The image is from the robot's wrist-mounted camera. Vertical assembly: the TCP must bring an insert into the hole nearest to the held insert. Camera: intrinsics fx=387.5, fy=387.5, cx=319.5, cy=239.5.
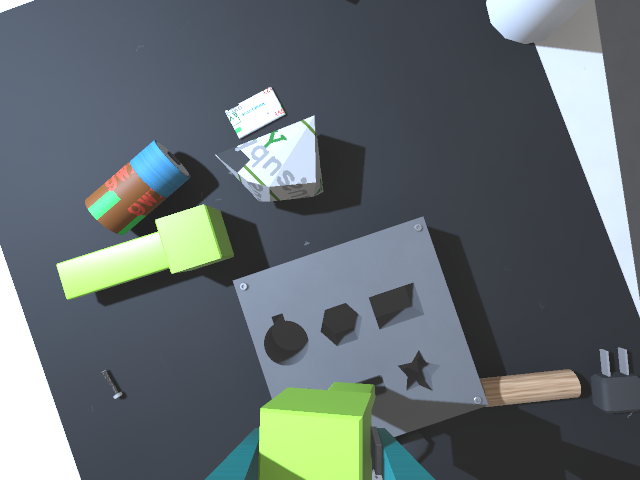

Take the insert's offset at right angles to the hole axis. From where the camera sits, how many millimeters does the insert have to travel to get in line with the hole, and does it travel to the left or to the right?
6 mm, to the right
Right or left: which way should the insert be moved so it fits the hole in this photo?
right
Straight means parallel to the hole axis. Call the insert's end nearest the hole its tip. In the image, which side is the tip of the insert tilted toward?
Right
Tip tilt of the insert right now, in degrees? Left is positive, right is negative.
-10°
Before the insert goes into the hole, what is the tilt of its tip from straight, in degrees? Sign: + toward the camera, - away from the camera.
-10°
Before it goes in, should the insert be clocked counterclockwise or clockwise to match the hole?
counterclockwise
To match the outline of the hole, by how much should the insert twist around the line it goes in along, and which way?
Anticlockwise, 19°.
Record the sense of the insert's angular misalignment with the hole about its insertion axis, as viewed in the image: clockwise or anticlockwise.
clockwise
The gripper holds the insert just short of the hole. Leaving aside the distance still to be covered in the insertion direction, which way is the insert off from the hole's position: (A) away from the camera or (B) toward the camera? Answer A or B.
B
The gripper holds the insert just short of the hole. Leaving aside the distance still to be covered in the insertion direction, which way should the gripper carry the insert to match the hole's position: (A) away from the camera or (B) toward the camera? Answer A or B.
A
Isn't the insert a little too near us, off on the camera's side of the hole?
Yes
